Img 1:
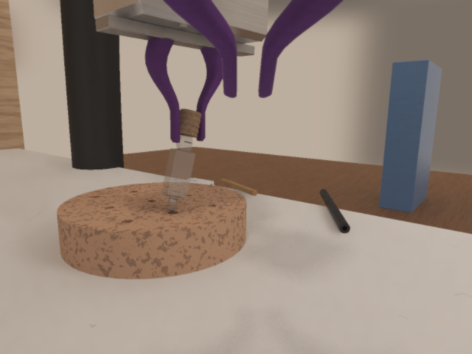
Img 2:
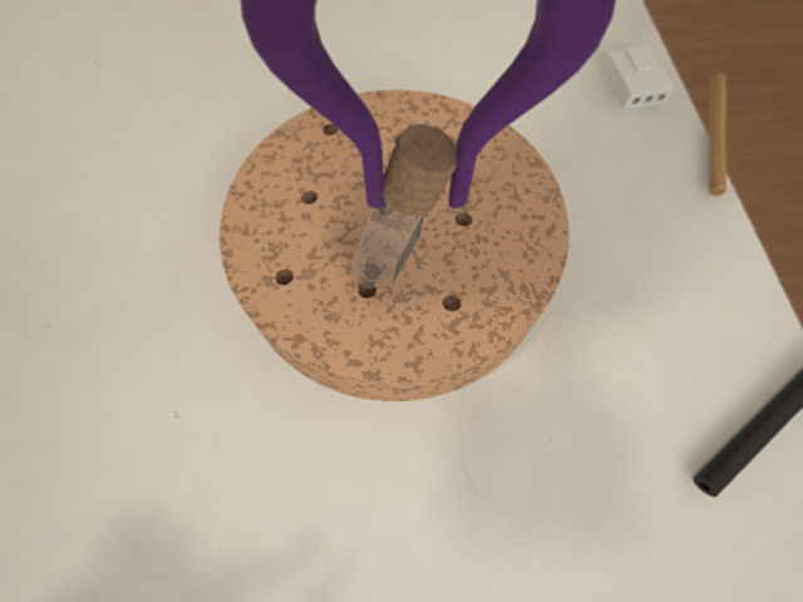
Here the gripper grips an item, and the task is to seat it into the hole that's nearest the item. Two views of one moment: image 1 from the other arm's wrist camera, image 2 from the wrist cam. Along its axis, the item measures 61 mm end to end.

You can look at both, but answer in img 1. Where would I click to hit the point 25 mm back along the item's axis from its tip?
[179, 169]
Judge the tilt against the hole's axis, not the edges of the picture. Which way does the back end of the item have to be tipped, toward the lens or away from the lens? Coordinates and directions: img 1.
Toward the lens
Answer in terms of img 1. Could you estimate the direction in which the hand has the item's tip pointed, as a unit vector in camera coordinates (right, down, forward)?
[-0.20, 0.98, -0.01]
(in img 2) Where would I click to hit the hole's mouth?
[367, 289]
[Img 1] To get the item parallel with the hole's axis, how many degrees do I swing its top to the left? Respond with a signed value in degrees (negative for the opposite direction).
13
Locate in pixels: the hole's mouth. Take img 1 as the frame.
[173, 212]
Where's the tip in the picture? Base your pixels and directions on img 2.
[367, 281]
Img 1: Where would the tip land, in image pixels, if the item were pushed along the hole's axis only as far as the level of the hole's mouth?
[171, 211]
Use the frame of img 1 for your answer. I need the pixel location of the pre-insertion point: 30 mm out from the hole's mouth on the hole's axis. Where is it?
[171, 162]
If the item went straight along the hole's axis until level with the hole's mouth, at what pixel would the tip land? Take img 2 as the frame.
[367, 283]
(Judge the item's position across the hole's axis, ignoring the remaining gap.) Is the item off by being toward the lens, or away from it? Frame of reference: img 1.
Away from the lens, 2.0 mm.
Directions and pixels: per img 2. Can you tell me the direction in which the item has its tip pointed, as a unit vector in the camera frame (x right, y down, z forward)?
[-0.27, 0.39, 0.88]
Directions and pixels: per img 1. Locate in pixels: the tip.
[171, 210]
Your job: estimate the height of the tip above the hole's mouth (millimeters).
0.9 mm
